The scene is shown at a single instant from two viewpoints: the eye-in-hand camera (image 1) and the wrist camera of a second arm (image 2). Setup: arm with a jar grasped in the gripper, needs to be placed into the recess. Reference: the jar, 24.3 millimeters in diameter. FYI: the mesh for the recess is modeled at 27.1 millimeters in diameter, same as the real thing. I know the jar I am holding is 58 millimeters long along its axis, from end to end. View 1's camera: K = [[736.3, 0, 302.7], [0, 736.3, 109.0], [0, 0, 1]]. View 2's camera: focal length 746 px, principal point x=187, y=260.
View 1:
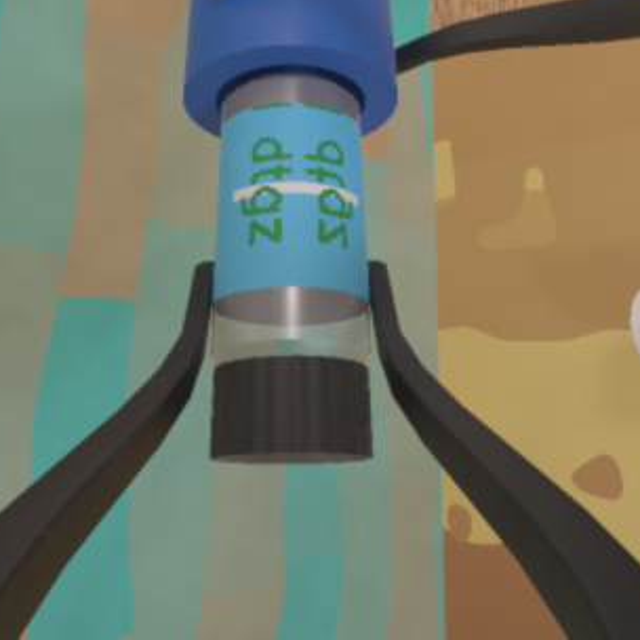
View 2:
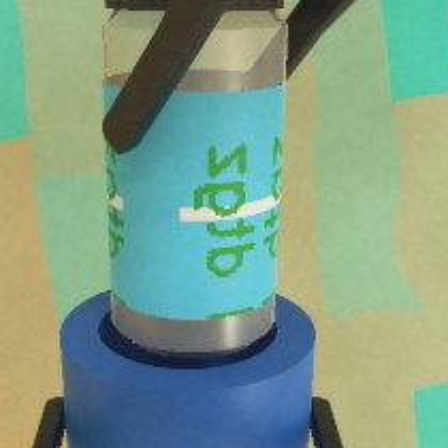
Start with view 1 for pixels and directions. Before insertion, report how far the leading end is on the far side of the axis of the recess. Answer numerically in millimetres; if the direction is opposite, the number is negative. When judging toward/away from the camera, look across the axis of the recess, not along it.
-1.0
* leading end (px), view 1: x=290, y=102
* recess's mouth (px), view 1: x=290, y=104
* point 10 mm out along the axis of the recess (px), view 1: x=290, y=154
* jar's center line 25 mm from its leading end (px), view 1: x=291, y=236
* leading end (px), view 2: x=192, y=326
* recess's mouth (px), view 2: x=187, y=325
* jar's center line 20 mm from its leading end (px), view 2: x=193, y=198
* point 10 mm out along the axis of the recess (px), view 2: x=187, y=264
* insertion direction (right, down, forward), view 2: [0.00, 0.93, 0.36]
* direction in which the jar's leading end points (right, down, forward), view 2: [0.00, 0.93, 0.36]
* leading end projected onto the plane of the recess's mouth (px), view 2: x=192, y=327
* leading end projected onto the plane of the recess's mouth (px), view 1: x=290, y=101
